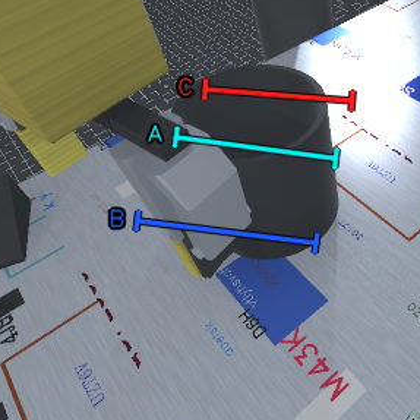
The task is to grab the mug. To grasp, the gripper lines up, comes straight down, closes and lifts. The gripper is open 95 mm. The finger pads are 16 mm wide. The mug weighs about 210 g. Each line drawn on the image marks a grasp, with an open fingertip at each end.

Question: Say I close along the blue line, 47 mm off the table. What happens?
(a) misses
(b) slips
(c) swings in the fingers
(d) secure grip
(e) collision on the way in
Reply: d
